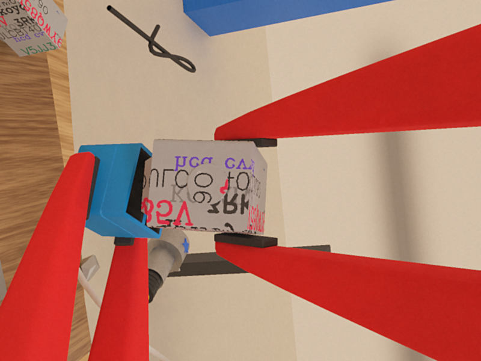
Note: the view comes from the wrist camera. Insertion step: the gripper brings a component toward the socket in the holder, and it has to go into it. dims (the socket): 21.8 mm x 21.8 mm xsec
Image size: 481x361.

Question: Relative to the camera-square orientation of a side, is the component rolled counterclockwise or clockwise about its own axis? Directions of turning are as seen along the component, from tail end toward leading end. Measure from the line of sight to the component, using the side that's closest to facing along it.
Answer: Clockwise
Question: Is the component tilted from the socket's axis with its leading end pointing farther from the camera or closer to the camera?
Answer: Closer
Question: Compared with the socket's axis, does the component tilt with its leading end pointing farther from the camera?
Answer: No
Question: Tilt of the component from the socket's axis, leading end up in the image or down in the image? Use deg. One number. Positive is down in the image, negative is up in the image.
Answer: -2
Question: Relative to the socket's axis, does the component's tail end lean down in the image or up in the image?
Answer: Down
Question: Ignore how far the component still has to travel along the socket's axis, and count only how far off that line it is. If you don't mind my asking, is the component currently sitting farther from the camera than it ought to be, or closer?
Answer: closer
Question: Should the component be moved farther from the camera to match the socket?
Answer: Yes
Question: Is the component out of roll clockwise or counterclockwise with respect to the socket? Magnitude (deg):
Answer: 16° counterclockwise
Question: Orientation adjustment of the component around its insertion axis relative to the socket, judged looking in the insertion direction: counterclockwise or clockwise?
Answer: clockwise
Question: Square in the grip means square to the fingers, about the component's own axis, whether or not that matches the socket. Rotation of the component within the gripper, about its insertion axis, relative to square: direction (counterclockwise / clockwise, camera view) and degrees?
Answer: clockwise, 9°
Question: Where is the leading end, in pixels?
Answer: (151, 188)
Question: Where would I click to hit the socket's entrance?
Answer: (150, 192)
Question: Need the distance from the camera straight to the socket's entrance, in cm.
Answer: 16.7 cm
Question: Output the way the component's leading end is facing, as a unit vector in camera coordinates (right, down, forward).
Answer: [-0.98, -0.04, 0.17]
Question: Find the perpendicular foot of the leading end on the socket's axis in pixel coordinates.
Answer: (156, 192)
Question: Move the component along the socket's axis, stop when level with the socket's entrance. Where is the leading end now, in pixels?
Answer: (145, 188)
